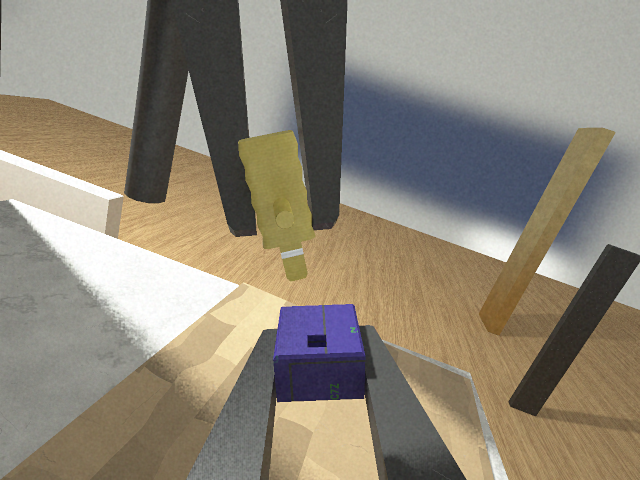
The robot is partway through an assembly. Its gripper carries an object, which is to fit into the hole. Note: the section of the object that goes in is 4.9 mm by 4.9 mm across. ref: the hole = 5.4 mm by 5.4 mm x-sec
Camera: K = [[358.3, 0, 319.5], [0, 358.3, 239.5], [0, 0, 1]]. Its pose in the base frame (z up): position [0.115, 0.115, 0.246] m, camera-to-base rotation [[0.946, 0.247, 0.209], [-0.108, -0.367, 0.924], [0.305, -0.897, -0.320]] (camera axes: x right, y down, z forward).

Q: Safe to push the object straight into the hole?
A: Not yet. Swing the object's tail end 8.5° right, pivoting on its tip. Roll it 8.2° clockwise, as seen from its tail end. Shift the object 4.3 mm right and 9.2 mm away from the camera. Then push it straight in.

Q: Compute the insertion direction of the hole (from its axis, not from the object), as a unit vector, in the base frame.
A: [0.33, 0.00, -0.94]

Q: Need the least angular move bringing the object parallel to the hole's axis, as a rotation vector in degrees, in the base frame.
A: [0, 8, 0]

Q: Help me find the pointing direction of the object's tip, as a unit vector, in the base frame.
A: [0.47, -0.01, -0.88]

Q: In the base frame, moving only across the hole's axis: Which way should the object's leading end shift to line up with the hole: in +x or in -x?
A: +x

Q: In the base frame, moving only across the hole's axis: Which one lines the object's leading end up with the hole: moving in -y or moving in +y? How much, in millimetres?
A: +y, 9.0 mm
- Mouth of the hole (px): [317, 340]
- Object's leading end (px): [297, 276]
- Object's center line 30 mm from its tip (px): [268, 149]
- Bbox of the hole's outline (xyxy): [307, 334, 326, 347]
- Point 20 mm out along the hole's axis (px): [314, 279]
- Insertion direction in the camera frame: [0.03, 0.93, 0.37]
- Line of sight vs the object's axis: 63.1°
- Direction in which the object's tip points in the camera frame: [0.17, 0.91, 0.37]
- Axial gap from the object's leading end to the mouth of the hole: 25.8 mm
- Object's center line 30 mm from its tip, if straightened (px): [289, 146]
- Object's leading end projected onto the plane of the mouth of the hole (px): [302, 363]
